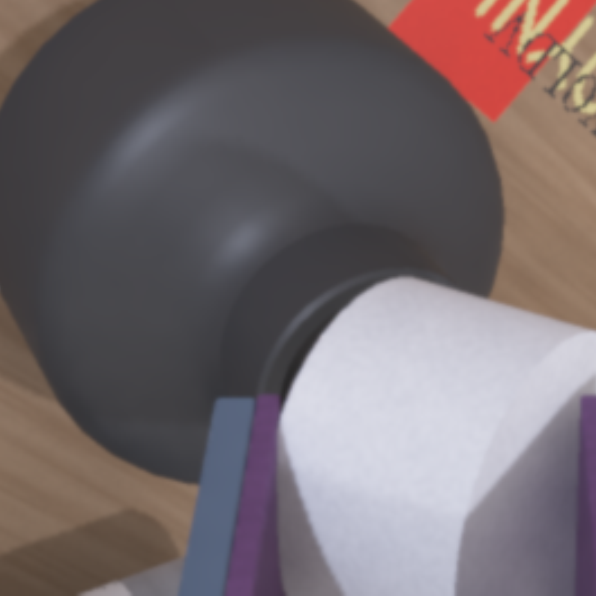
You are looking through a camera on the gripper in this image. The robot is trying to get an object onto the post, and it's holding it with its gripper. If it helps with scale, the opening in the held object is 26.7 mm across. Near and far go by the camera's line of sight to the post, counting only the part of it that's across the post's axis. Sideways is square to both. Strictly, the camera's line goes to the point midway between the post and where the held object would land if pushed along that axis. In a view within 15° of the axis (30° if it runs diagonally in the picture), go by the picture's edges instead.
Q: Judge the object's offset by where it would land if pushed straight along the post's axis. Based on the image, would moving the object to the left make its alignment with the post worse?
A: Yes
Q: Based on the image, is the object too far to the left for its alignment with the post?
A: Yes
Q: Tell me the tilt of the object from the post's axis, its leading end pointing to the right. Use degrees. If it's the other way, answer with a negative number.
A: -27
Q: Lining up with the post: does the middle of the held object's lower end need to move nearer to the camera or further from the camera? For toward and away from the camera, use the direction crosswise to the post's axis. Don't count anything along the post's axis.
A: further
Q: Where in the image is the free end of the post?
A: (376, 383)
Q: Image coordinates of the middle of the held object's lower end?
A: (368, 441)
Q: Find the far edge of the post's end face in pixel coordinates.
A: (430, 453)
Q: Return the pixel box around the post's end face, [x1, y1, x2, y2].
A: [263, 275, 483, 487]
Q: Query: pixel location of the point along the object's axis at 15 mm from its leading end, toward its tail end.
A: (510, 492)
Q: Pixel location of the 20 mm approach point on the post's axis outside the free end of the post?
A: (465, 493)
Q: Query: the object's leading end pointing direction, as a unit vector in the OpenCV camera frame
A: [-0.84, -0.18, 0.51]
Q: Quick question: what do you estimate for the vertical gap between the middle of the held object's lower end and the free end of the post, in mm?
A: 18.9 mm
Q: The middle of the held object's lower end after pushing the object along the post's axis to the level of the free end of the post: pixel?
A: (288, 338)
